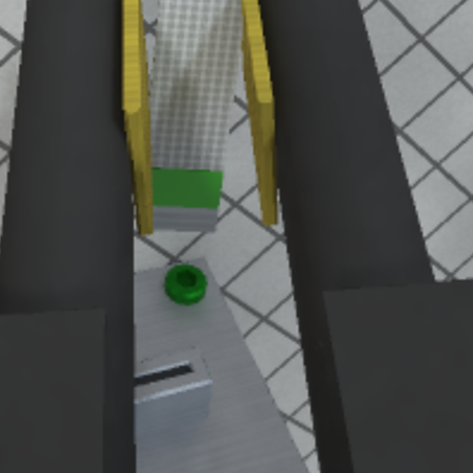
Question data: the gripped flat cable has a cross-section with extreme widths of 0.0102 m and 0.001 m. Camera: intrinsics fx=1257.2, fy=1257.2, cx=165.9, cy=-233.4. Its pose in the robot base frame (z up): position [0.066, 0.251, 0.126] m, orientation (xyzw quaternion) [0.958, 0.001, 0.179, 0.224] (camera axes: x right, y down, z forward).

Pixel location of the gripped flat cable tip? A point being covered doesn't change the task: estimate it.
(175, 228)
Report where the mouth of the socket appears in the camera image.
(155, 375)
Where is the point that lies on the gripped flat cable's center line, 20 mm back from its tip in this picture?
(190, 103)
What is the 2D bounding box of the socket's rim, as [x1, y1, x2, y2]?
[117, 362, 192, 389]
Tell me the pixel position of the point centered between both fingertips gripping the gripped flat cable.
(191, 17)
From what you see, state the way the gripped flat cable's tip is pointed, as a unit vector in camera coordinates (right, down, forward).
[-0.09, 0.91, 0.40]
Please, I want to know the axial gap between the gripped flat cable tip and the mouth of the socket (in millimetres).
29.3
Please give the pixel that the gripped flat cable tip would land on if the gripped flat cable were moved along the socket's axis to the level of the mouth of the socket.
(157, 385)
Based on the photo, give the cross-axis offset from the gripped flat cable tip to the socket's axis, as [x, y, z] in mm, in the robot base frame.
[0.2, 0.0, -1.5]
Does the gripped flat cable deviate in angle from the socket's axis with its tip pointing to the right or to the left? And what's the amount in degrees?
0 degrees
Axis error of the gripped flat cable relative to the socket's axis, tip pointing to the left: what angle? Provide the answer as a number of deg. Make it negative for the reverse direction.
0
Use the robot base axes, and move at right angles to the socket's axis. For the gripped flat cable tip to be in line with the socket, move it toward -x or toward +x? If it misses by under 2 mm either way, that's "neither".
neither
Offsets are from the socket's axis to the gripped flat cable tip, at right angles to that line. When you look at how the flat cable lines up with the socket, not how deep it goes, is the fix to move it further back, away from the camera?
Yes
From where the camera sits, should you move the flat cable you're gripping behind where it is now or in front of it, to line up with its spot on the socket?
Behind
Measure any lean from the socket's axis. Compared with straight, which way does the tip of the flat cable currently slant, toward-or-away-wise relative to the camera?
Toward the camera
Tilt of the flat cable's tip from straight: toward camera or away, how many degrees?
Toward, 2°
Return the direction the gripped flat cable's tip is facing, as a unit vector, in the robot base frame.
[-0.02, -1.00, 0.03]
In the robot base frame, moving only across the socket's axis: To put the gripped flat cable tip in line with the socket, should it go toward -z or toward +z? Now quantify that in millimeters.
1.5 mm -z
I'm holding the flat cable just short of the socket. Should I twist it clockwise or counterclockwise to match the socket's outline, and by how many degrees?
Counterclockwise, 18 degrees.
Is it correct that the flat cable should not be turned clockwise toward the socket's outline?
Yes
